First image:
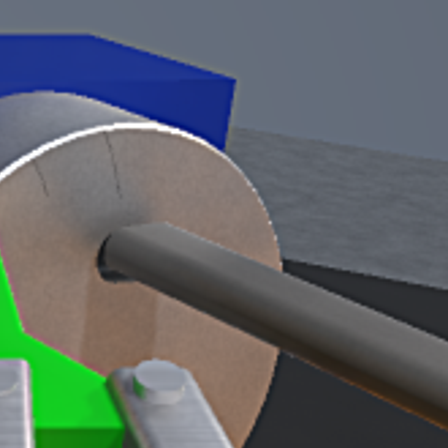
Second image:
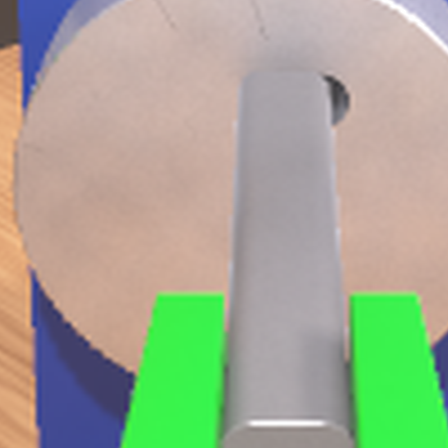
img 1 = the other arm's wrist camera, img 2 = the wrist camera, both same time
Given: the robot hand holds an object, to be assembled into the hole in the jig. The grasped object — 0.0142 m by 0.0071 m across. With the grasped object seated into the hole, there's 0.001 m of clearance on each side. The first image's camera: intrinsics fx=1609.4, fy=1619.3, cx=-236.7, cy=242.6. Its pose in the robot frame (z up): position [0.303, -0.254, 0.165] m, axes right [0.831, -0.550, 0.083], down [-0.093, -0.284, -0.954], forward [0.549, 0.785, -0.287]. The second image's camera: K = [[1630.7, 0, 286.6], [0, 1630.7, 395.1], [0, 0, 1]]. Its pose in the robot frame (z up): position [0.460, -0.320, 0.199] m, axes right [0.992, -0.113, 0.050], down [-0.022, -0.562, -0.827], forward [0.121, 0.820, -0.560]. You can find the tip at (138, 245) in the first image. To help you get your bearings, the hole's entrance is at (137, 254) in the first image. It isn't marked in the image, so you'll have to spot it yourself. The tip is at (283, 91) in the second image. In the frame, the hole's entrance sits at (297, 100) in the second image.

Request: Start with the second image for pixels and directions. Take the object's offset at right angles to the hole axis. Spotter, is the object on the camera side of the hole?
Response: Yes

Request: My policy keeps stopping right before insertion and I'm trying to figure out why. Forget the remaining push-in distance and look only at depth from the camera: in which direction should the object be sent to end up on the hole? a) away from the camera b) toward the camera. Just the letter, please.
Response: a

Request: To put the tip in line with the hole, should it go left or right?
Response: Right

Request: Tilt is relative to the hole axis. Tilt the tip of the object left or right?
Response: Right

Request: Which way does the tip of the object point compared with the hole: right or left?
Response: Left

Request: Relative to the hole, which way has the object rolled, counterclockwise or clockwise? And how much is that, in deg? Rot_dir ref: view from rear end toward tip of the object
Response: 3° counterclockwise

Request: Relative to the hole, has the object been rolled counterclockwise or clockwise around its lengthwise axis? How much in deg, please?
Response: 3° counterclockwise
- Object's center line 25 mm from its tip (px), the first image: (251, 296)
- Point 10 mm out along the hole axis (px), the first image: (178, 274)
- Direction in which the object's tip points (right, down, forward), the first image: [-0.46, -0.29, 0.84]
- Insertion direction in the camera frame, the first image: [-0.43, -0.29, 0.85]
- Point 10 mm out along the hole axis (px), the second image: (296, 127)
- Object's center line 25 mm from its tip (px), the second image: (284, 163)
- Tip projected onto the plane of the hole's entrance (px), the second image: (284, 85)
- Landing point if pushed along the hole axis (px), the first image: (129, 241)

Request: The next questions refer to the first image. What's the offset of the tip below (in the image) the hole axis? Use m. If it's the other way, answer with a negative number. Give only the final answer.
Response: -0.0014

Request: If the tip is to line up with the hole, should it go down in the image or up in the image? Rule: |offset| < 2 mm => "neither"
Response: neither
